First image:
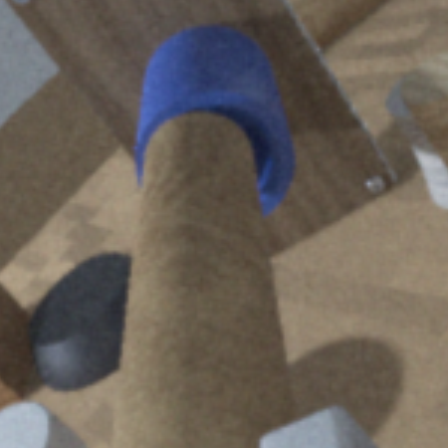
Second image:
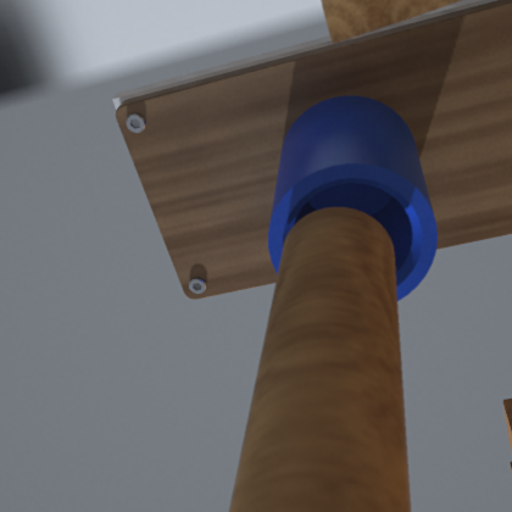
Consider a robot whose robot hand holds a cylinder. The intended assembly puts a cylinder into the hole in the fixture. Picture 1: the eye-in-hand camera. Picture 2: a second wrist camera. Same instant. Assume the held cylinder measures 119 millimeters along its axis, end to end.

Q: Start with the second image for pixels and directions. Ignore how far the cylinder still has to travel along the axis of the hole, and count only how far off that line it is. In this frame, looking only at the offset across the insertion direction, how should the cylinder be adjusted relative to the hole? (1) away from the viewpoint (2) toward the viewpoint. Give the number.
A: 2
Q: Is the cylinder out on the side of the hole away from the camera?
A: Yes
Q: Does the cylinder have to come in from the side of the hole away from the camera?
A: Yes
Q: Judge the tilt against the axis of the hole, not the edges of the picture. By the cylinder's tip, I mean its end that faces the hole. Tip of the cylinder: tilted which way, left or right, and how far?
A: 2° to the right
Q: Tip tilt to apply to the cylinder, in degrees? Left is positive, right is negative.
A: +2°
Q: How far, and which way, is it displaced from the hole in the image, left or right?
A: 3.3 mm left
